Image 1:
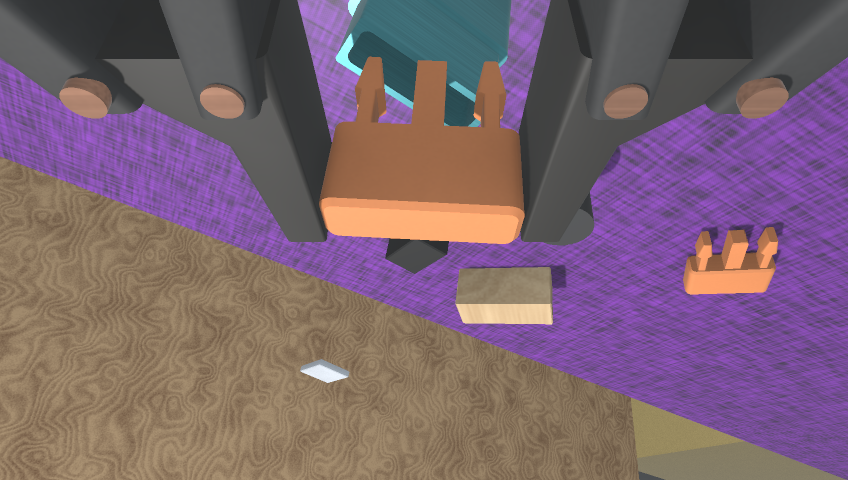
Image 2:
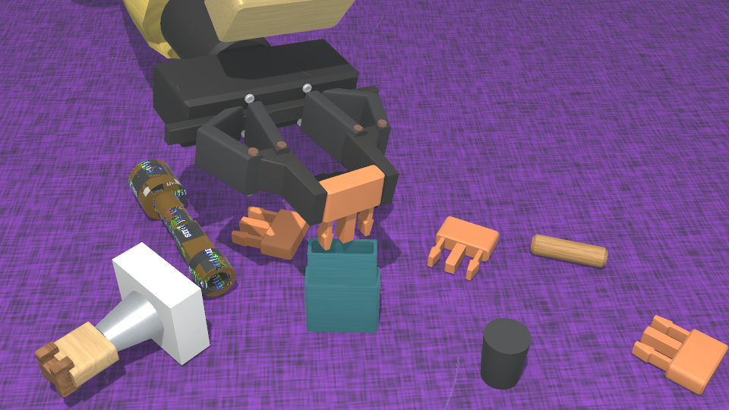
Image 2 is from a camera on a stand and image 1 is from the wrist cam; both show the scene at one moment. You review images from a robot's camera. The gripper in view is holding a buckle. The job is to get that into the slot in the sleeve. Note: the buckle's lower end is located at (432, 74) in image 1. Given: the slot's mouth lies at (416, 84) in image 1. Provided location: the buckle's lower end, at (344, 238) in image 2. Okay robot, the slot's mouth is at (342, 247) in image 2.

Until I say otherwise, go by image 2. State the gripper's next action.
Swing the buckle's rear end 5° left, pivoting on its leading end. Twist it 34° clockwise, as seen from its rear end. Shift the buckle 1 mm left and 5 mm closer to the camera. Then slide it straight in.

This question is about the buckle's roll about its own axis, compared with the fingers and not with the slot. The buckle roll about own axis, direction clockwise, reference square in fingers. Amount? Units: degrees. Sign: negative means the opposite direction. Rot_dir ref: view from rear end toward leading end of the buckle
0
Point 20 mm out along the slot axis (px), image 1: (401, 149)
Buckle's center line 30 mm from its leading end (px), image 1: (423, 188)
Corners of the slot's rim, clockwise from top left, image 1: (364, 27), (485, 109), (460, 133), (344, 58)
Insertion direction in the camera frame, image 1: [0.14, -0.80, 0.58]
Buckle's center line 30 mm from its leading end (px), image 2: (350, 191)
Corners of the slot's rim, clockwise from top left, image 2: (311, 240), (373, 241), (373, 253), (310, 252)
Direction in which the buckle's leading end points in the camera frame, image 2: [-0.11, 0.77, 0.63]
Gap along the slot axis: 1 mm
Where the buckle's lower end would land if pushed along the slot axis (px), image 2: (344, 240)
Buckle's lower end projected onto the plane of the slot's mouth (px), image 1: (433, 70)

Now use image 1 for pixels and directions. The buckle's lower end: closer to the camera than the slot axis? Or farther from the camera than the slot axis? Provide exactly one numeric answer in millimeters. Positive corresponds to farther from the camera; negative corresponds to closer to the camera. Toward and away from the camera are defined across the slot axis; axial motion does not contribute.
-5
